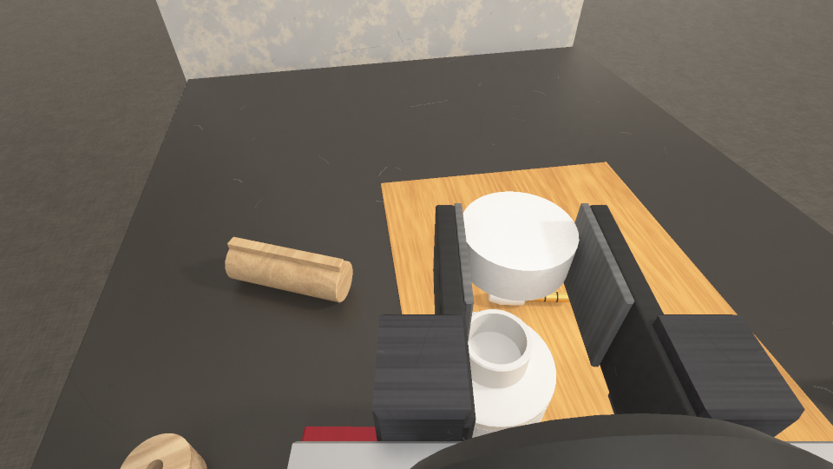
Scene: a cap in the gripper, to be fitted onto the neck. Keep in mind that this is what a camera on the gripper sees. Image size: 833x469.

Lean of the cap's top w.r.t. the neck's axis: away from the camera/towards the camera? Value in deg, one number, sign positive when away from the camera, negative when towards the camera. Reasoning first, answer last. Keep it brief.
Bottom at (511, 258)
10 mm back along its center line: (518, 230)
If it were straight, that would be at (517, 230)
The difference has a component of 0.0 px towards the camera
At about 2.68 px/mm, that's 0.0 / 2.68 = 0.0 mm
Its top leans asin(0.0 / 10) = 0° that way
Answer: 0
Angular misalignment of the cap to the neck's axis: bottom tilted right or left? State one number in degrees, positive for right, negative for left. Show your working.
Bottom at (511, 258)
10 mm back along its center line: (518, 230)
If it were straight, that would be at (517, 230)
The difference has a component of 0.3 px right
At about 4.16 px/mm, that's 0.3 / 4.16 = 0.1 mm
Its top leans asin(0.1 / 10) = 1° that way, so its bottom points left
Answer: -1
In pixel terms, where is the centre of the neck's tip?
(497, 337)
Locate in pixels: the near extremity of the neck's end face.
(490, 367)
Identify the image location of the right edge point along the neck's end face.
(532, 347)
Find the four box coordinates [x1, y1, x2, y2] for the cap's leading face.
[457, 222, 567, 301]
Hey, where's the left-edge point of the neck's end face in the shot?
(463, 328)
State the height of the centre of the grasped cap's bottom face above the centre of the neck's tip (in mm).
36.5 mm
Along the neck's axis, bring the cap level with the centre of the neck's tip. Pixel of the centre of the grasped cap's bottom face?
(494, 336)
